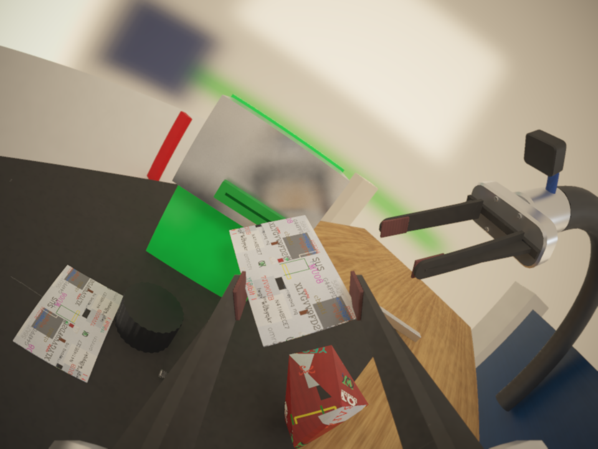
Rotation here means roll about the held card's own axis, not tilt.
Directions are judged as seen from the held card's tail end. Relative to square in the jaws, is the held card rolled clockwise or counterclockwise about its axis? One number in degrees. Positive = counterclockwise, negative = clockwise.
-3
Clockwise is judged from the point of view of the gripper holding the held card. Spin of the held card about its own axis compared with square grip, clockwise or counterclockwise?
clockwise
